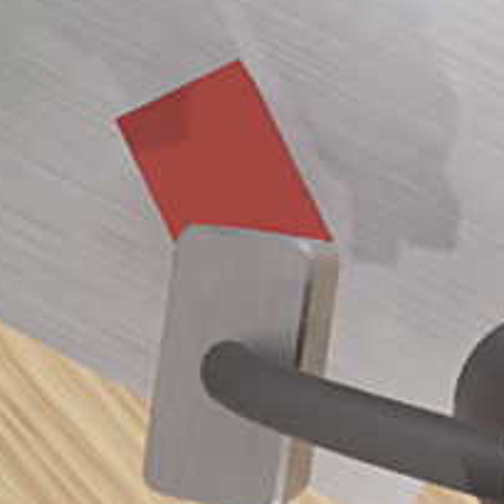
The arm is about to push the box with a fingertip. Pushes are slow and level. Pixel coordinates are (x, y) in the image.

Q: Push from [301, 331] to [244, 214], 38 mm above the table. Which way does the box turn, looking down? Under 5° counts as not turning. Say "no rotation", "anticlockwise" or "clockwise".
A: no rotation

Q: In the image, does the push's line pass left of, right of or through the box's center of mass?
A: Through it

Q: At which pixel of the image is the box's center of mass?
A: [231, 184]
